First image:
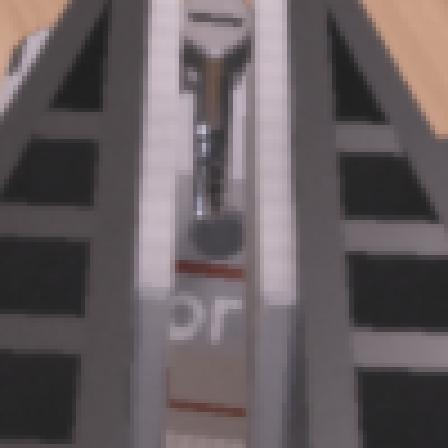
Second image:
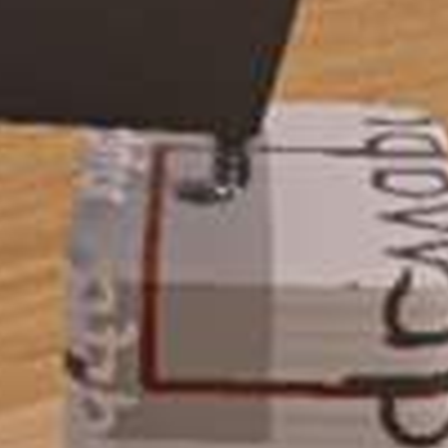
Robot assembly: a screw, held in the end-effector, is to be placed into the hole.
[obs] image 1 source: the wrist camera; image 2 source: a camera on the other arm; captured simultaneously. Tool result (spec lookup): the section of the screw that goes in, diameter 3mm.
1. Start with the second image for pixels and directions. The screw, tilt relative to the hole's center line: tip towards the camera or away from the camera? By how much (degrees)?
0°

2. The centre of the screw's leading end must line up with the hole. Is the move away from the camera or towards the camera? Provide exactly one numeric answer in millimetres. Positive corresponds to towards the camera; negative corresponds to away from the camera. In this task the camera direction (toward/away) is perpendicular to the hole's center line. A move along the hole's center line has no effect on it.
+1.0
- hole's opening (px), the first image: [220, 232]
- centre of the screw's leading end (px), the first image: [211, 205]
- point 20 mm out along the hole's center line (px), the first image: [225, 60]
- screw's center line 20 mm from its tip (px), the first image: [215, 34]
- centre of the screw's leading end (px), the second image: [232, 184]
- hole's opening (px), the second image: [202, 191]
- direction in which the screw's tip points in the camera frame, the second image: [-0.01, 0.97, 0.23]
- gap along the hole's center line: 0.1 mm
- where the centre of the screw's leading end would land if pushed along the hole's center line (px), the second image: [232, 186]
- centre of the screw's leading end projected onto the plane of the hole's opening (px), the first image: [211, 207]
